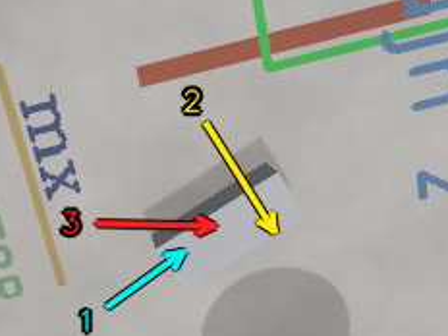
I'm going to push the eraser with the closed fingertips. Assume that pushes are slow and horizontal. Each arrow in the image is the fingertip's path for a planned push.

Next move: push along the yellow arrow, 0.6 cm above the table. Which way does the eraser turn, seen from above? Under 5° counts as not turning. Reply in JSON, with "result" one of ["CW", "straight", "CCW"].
{"result": "CW"}
